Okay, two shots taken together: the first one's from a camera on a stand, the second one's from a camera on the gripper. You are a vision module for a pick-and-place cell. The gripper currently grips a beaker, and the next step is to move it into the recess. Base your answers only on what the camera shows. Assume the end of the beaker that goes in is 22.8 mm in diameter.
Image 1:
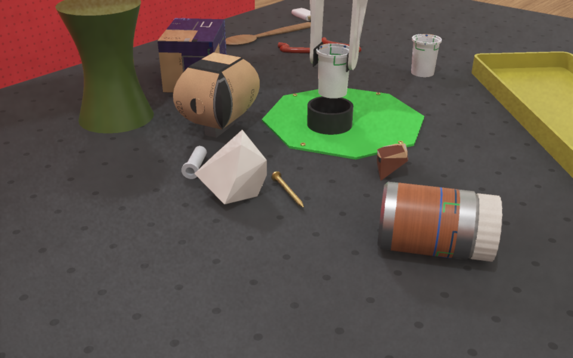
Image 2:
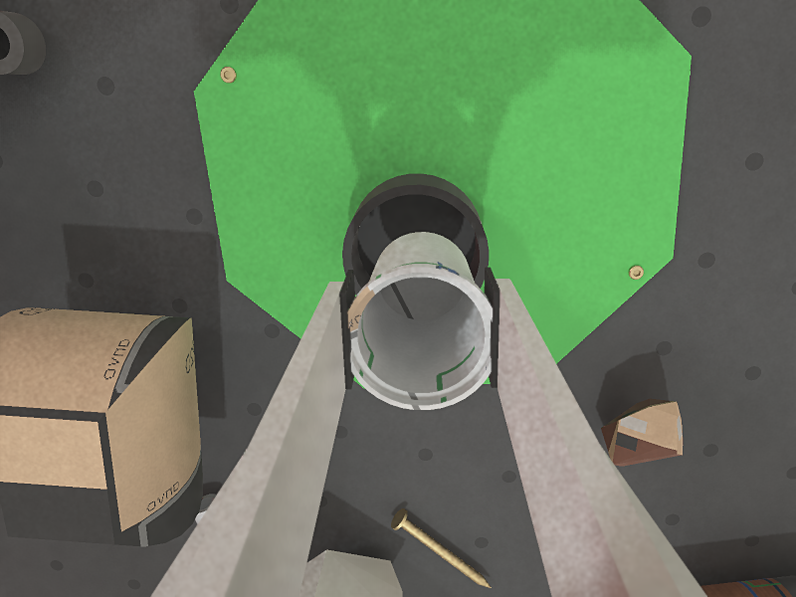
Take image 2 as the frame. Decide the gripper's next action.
It's lined up and straight, so guide it straight in.
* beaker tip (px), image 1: x=332, y=92
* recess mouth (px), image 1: x=330, y=104
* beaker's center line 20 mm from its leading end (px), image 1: x=333, y=68
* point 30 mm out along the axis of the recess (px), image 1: x=332, y=70
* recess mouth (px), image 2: x=415, y=258
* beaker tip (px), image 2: x=421, y=278
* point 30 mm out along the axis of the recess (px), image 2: x=412, y=299
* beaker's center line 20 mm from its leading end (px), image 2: x=421, y=309
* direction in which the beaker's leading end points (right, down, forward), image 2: [0.04, -0.34, 0.94]
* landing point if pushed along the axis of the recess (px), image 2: x=422, y=263
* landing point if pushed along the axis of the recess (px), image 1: x=331, y=106
